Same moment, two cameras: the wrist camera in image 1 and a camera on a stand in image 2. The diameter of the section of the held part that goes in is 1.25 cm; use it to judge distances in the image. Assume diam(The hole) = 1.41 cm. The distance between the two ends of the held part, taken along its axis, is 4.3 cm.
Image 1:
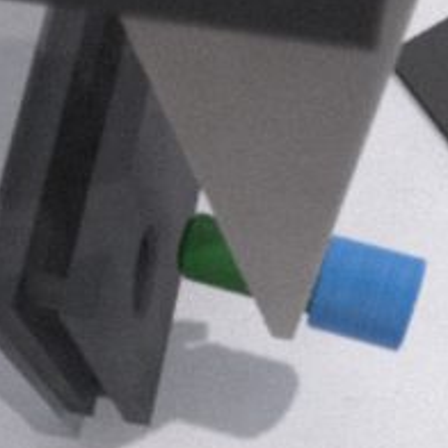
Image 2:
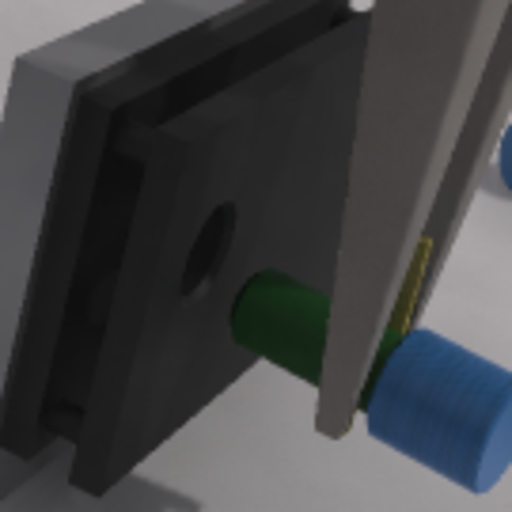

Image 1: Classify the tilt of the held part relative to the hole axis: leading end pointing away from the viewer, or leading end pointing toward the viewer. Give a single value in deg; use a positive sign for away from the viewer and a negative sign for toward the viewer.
3
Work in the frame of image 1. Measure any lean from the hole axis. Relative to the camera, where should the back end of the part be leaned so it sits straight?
Away from the camera
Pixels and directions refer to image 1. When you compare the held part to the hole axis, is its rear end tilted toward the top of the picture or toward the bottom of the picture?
Down
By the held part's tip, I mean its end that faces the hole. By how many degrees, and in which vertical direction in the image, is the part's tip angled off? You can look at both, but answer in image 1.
6° up
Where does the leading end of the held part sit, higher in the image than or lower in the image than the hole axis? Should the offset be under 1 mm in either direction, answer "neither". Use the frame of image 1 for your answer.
Higher
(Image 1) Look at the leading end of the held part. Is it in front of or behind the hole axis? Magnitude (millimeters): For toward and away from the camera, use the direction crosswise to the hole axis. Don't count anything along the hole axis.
Behind, 15 mm
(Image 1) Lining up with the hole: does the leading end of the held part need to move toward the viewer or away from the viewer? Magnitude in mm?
Toward, 15 mm
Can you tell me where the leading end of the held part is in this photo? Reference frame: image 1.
[185, 243]
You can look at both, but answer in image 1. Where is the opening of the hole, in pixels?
[145, 274]
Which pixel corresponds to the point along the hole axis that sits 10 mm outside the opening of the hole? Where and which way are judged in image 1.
[202, 283]
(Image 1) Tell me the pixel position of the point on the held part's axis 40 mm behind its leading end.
[394, 301]
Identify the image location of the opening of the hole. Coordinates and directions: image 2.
[208, 253]
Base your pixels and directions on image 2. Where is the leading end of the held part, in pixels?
[247, 301]
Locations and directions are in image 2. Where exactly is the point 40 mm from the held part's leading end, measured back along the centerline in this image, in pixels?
[484, 428]
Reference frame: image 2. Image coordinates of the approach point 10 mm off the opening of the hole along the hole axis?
[270, 281]
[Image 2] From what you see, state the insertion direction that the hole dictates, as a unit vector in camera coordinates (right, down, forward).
[-0.85, -0.33, 0.40]
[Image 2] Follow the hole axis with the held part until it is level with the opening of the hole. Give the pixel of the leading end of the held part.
[226, 291]
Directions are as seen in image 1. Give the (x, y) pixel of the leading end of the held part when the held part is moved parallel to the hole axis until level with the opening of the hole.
[166, 240]
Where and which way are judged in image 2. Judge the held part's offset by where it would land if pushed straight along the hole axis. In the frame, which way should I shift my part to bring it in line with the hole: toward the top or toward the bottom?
top
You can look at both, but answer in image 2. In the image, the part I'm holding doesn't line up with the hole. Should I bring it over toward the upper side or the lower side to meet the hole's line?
upper
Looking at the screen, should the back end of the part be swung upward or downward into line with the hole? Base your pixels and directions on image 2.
upward
